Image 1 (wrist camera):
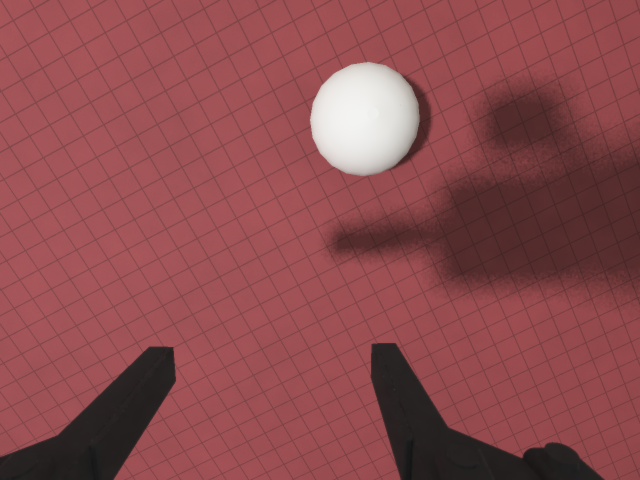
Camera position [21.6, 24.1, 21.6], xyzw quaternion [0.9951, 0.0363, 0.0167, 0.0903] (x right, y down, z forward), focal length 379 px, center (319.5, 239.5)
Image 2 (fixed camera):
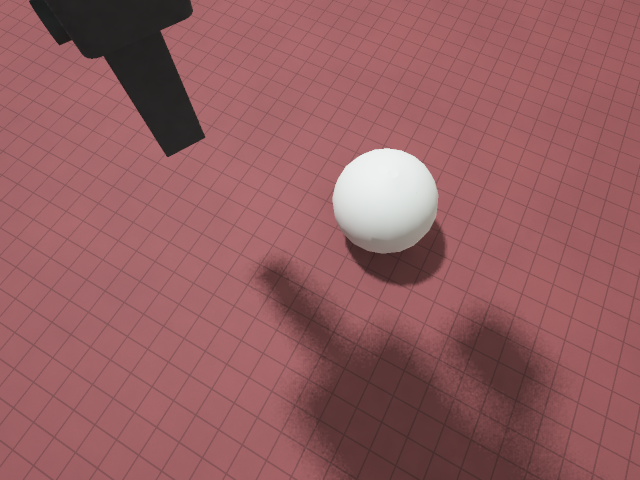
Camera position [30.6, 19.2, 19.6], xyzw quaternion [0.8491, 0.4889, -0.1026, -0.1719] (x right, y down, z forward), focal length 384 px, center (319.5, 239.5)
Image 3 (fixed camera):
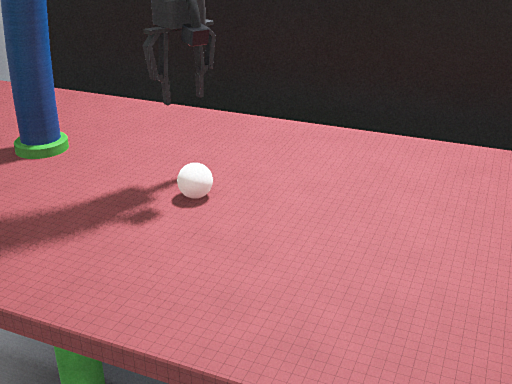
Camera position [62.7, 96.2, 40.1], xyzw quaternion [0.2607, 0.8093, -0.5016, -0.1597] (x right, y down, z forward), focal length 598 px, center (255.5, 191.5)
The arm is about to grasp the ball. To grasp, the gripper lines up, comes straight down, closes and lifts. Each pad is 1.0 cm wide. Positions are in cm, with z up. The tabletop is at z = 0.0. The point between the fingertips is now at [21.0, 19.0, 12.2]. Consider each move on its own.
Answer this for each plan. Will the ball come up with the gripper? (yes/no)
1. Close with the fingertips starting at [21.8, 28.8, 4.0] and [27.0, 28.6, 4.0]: no
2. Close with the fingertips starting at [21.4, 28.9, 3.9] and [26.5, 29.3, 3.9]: no
